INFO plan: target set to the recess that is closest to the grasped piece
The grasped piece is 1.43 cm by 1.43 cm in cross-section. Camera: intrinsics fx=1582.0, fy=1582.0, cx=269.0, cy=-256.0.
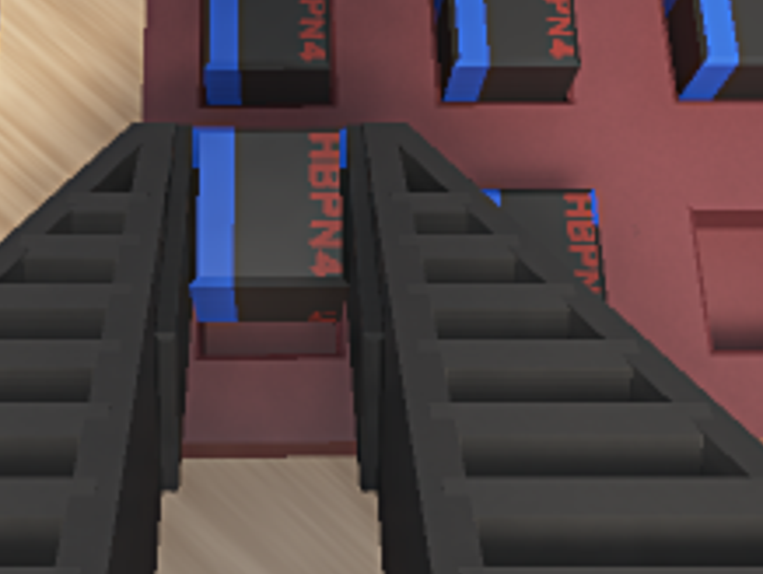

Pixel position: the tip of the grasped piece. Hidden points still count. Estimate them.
(269, 249)

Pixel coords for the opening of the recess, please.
(269, 281)

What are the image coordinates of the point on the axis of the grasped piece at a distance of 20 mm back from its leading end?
(269, 206)

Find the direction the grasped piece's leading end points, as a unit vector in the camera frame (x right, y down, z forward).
[0.00, 0.47, 0.88]

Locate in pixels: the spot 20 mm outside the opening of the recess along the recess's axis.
(269, 239)

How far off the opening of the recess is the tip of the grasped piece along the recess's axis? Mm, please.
Can't tell exactly when looking along the axis: probably 4 to 24 mm. A side view would settle it.

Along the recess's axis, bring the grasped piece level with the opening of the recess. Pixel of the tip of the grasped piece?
(269, 281)

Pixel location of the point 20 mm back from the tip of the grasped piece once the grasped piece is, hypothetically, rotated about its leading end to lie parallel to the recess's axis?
(268, 198)

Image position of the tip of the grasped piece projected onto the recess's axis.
(269, 249)

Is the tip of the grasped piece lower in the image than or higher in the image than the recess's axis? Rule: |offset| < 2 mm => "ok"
ok

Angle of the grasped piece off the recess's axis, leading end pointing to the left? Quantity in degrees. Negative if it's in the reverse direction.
0
